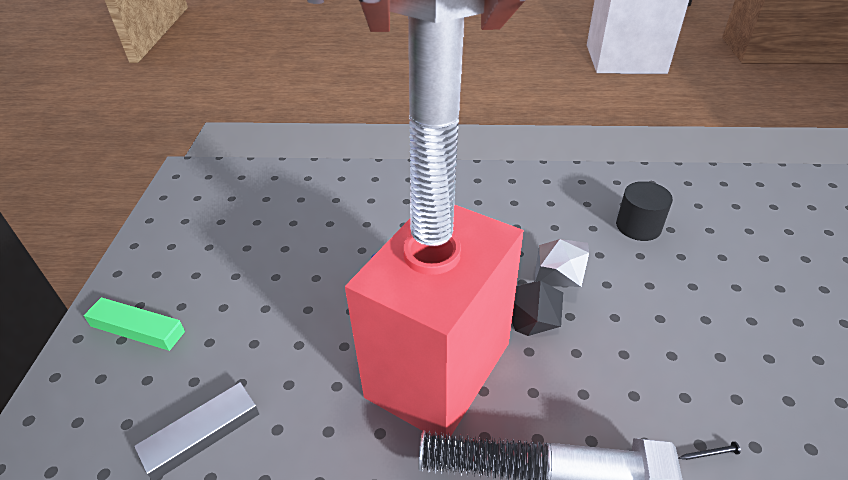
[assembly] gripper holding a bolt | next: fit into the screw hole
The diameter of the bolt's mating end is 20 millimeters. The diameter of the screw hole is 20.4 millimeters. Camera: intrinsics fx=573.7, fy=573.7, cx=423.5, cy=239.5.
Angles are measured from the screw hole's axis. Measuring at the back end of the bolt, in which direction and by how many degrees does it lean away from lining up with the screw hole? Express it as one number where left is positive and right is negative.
-2°

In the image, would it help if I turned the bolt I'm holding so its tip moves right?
Yes
